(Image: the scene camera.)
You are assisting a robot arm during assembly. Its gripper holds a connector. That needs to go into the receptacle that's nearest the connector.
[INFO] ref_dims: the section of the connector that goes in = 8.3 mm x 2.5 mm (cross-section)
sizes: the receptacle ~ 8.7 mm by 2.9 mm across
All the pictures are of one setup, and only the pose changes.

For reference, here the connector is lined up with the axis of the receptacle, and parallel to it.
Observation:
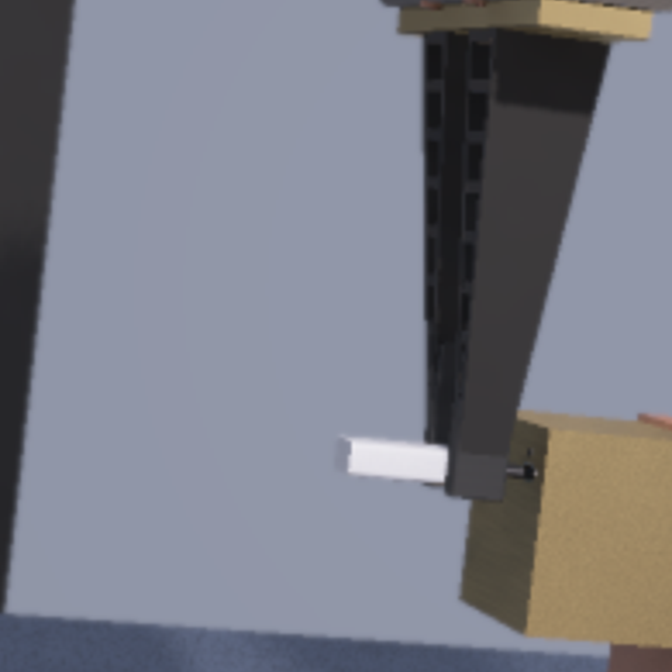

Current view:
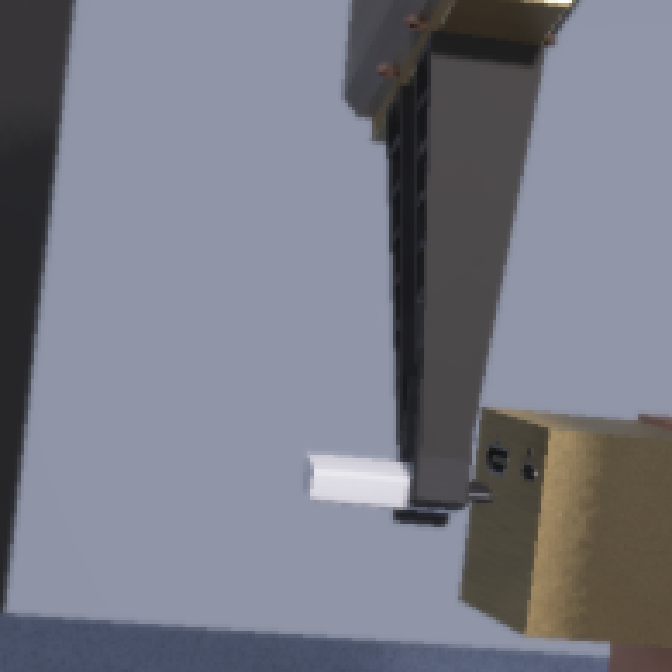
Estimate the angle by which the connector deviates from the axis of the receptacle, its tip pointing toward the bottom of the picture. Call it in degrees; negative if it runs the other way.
0

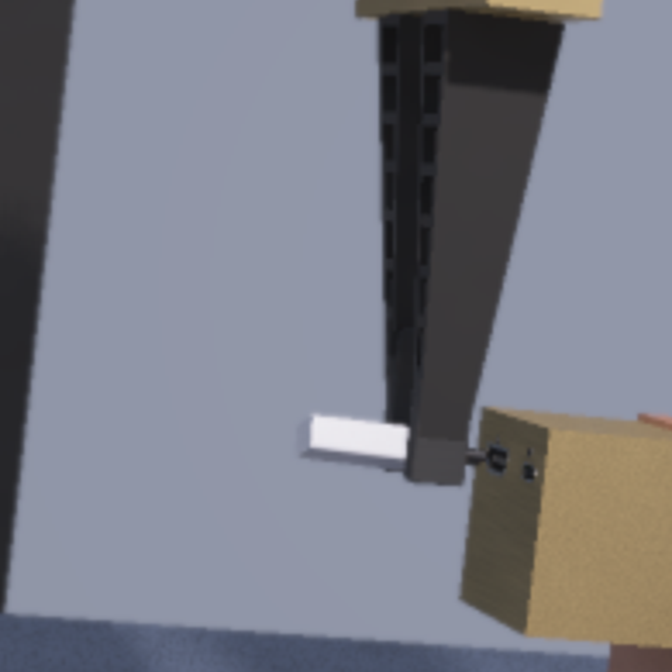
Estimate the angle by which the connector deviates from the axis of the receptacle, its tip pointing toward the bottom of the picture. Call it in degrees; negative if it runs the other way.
2

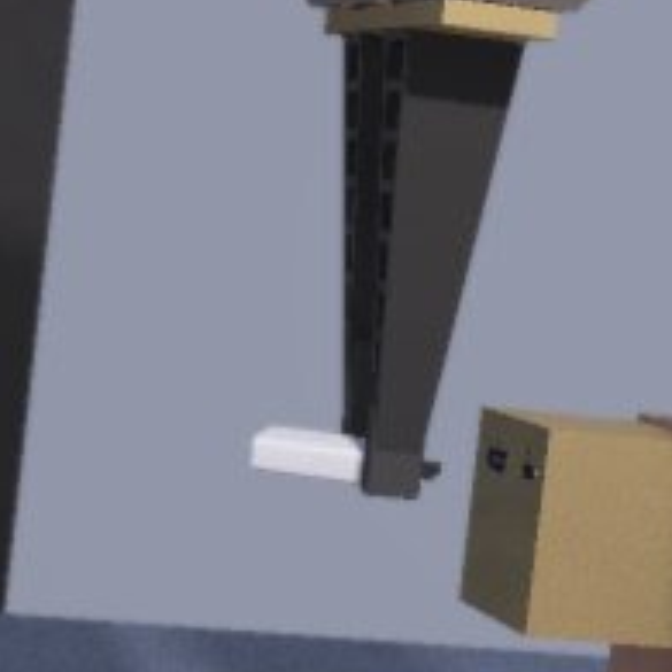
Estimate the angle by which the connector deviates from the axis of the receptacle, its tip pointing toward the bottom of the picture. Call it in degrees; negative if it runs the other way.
3

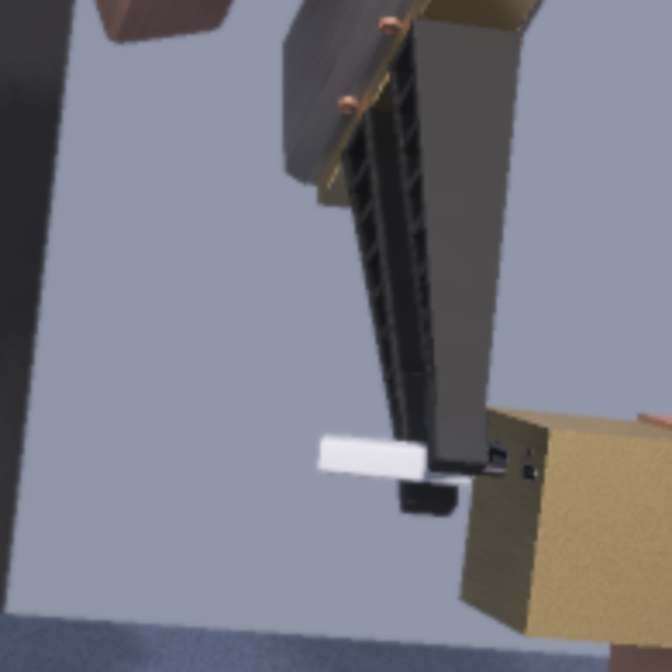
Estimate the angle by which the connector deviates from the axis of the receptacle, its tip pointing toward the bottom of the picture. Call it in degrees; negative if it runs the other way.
0

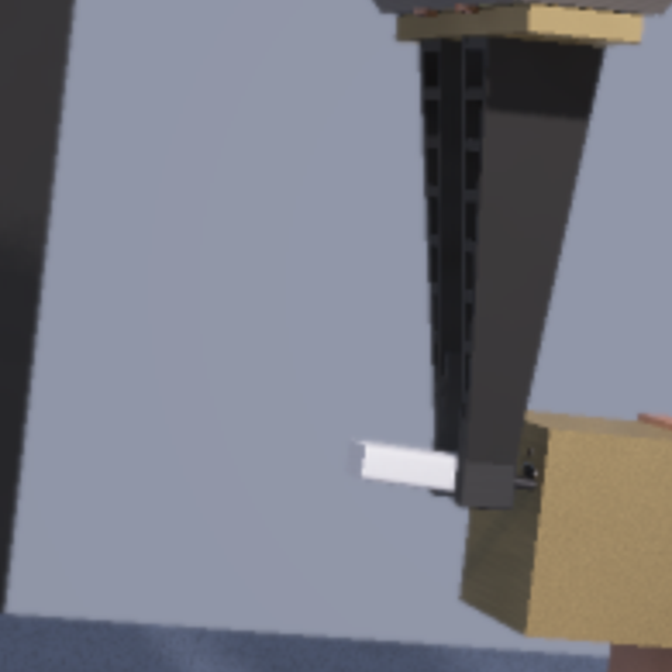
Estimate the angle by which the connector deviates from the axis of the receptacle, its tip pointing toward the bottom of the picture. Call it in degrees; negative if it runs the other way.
3
